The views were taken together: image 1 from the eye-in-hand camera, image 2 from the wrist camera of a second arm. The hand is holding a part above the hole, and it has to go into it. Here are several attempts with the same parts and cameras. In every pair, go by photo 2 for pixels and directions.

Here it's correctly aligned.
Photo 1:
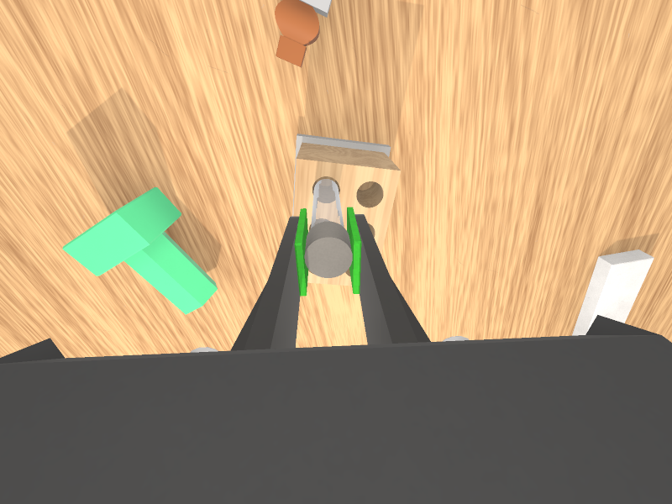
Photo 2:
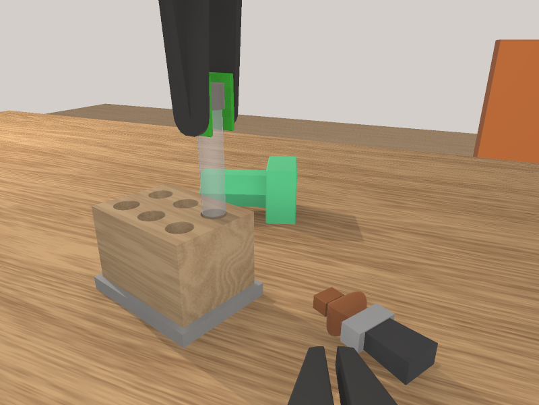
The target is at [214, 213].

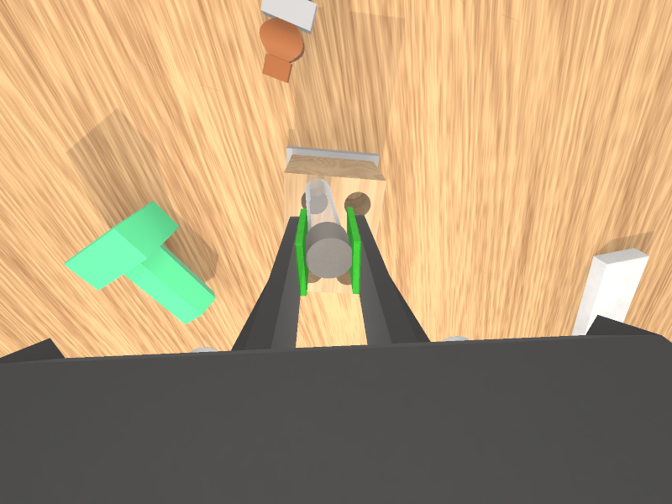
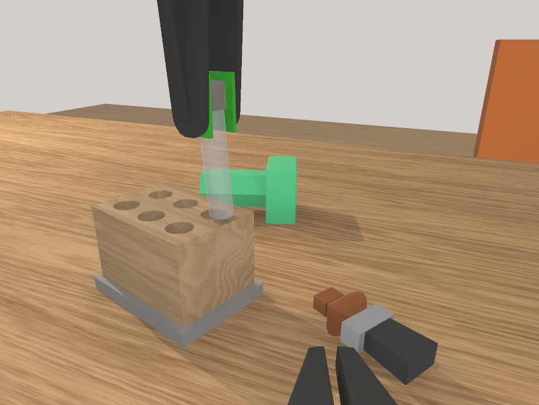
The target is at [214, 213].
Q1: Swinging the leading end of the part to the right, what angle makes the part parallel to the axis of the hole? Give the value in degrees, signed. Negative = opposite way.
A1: -4
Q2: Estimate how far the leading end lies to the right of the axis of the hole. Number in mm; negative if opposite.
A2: 4
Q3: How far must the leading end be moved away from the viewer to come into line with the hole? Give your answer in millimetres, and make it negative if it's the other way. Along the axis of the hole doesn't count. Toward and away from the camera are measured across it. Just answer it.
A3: 7
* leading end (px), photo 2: [221, 215]
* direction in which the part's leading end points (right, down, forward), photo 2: [0.05, 0.91, 0.41]
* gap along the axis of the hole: 2 mm

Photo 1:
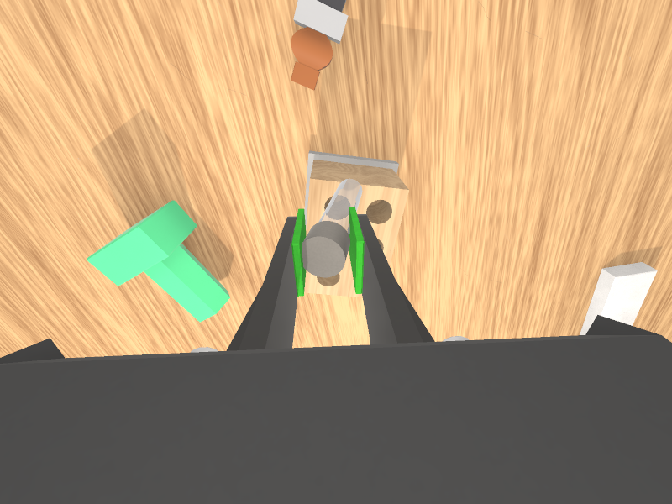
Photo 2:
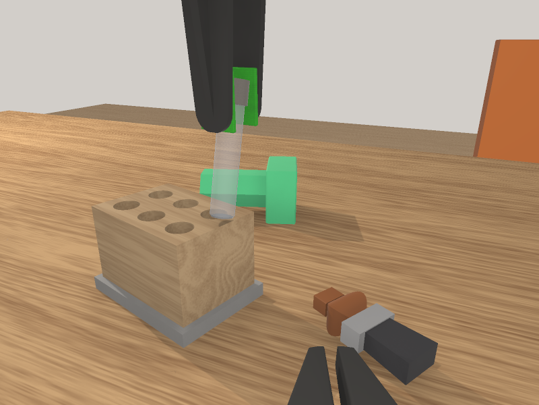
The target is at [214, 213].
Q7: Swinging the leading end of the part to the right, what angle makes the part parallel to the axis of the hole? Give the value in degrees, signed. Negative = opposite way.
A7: 7
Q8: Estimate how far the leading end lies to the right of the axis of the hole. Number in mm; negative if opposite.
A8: 4
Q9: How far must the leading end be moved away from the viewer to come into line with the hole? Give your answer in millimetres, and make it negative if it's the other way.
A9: 13
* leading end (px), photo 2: [222, 216]
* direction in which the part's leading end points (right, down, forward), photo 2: [-0.11, 0.97, 0.20]
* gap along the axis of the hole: 4 mm

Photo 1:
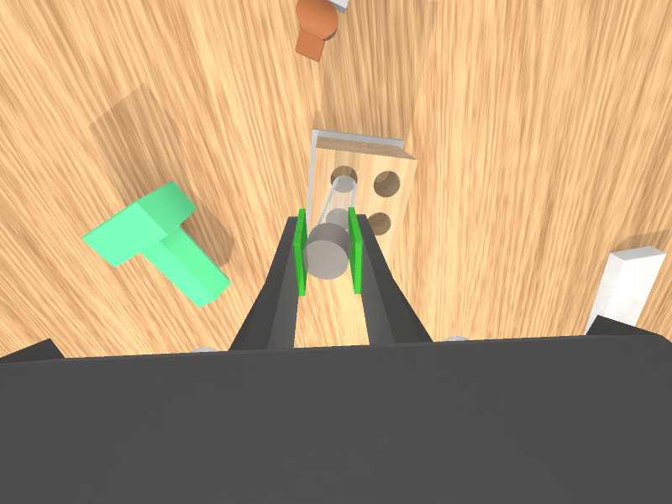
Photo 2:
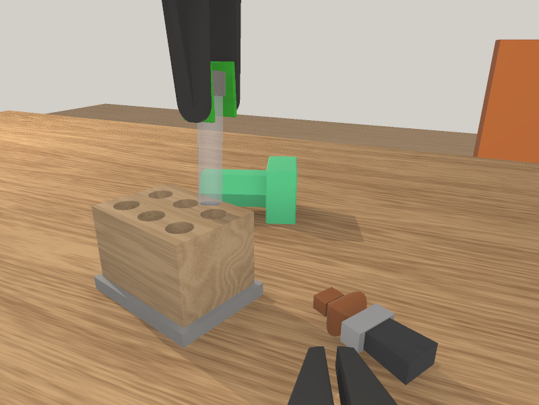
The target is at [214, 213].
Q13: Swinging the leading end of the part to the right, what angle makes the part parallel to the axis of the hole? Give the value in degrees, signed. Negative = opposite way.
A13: 3
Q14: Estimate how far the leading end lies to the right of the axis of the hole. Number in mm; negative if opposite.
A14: -2
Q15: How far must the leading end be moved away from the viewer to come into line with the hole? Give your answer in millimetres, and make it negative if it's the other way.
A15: -2
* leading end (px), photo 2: [210, 203]
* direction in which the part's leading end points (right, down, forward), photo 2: [-0.03, 0.98, 0.21]
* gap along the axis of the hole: 6 mm
